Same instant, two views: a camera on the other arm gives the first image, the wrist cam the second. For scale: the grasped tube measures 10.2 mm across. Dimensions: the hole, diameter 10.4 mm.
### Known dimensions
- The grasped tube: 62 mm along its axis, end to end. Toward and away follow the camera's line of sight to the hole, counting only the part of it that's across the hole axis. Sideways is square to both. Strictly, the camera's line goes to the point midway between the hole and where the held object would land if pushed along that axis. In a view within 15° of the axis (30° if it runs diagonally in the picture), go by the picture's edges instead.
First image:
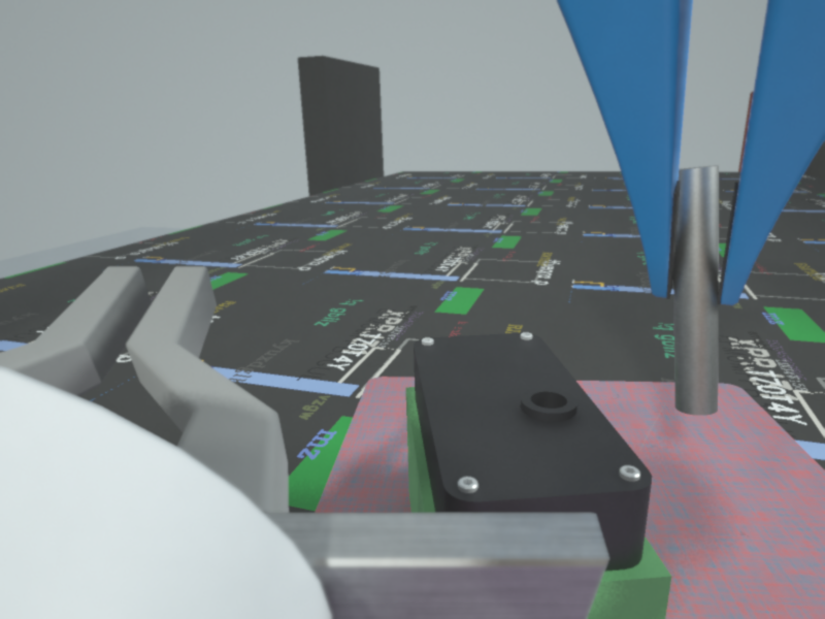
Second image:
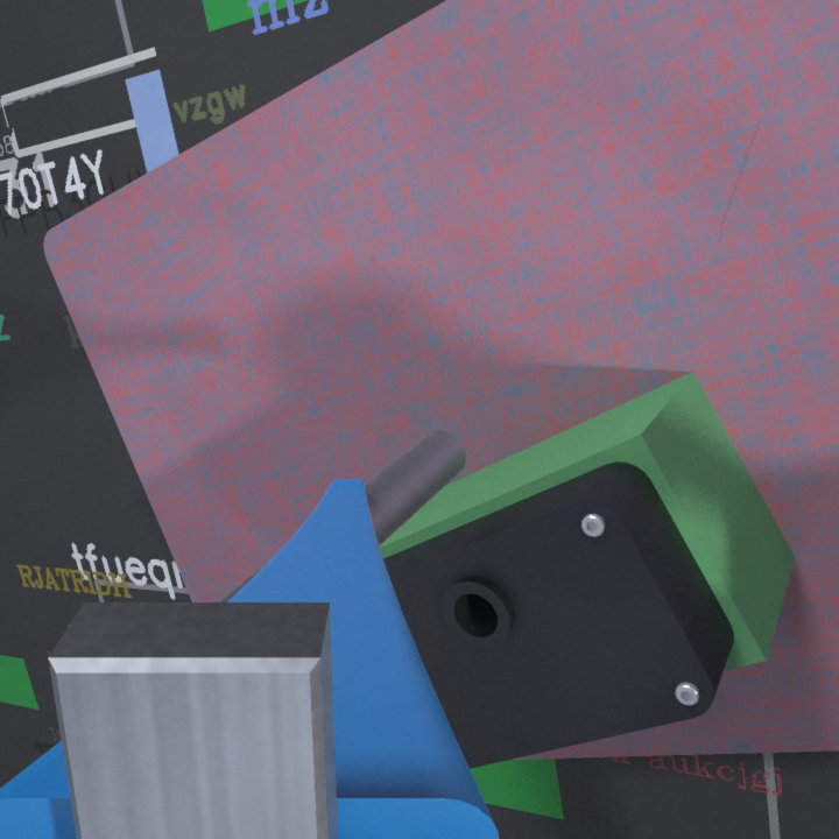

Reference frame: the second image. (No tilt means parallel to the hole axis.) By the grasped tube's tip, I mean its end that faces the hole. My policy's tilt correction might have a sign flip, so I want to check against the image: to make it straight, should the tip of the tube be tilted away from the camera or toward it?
The tip should be tilted away from the camera.

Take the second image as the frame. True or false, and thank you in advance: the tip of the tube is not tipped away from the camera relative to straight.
True

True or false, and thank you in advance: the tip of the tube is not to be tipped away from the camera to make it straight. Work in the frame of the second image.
False

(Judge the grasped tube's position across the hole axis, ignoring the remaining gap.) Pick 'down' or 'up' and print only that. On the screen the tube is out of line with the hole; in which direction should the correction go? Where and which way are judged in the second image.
down
